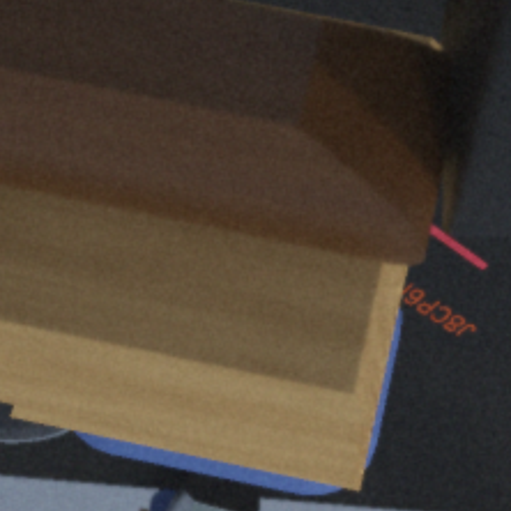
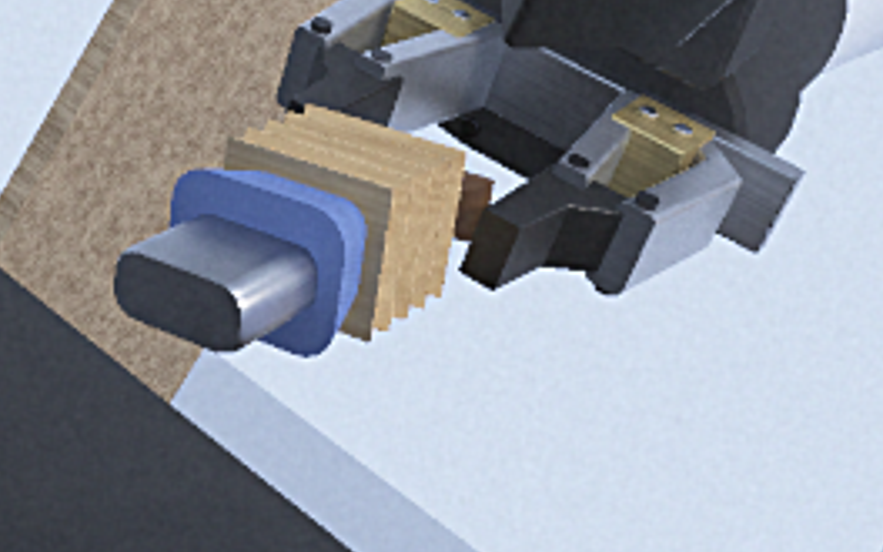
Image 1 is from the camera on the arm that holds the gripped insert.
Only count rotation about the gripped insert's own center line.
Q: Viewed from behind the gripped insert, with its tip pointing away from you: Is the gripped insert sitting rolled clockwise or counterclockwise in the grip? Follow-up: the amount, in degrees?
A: Clockwise, 12°

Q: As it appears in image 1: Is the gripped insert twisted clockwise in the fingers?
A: Yes

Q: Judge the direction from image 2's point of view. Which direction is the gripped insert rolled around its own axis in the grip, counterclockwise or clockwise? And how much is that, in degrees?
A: Counterclockwise, 12°
